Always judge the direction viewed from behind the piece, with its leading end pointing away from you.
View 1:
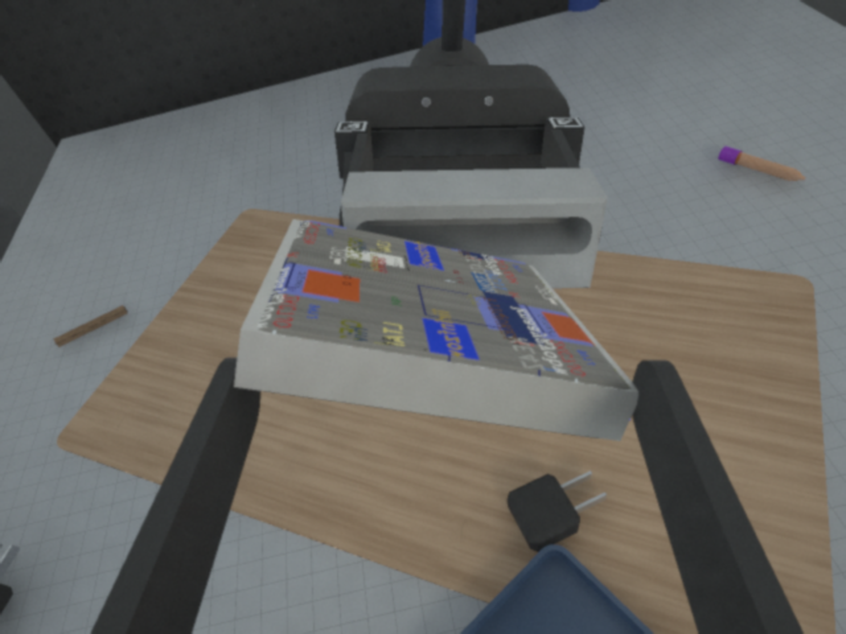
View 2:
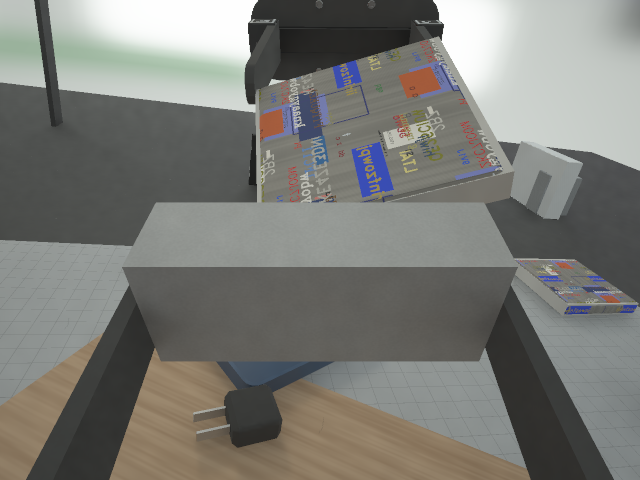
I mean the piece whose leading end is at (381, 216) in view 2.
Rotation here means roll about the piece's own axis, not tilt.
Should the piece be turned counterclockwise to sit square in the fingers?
Yes
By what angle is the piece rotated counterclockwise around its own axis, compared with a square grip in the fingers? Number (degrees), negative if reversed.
-13.7
